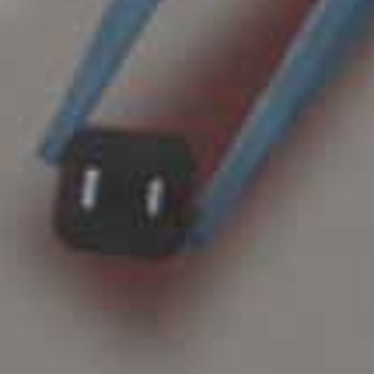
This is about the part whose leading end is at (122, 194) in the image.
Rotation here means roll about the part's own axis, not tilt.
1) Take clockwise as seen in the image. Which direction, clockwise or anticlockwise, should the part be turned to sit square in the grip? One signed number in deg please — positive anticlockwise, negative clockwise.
-24
